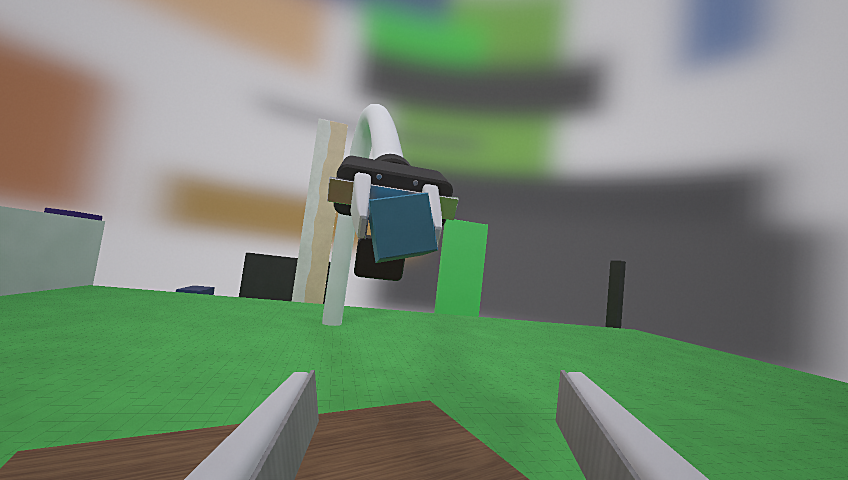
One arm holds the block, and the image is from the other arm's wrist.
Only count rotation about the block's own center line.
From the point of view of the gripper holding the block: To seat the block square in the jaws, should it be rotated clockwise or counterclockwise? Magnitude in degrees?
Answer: Counterclockwise, 16°

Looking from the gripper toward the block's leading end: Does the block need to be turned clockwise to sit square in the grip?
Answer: No
